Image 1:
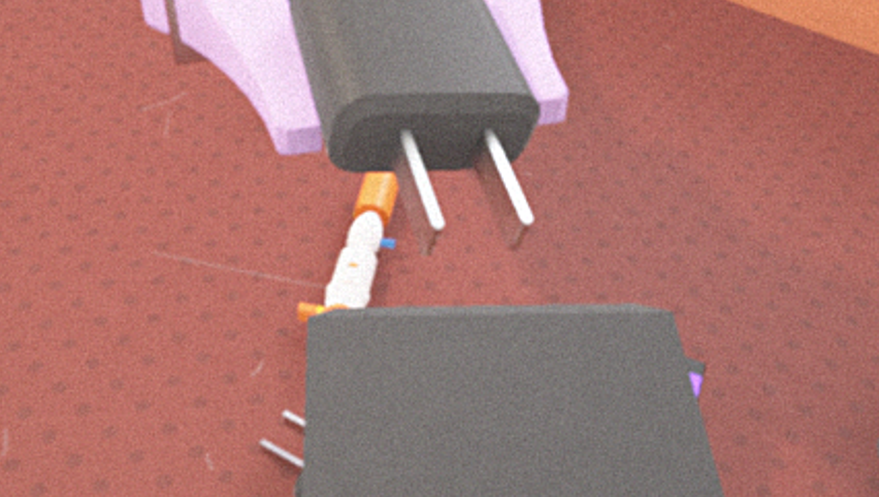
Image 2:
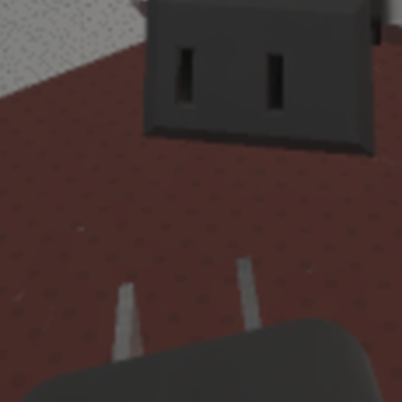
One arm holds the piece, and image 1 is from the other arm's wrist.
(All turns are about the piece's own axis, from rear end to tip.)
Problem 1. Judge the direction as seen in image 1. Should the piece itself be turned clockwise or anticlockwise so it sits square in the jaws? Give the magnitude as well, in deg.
Anticlockwise, 10°
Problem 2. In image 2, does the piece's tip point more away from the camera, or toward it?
Away
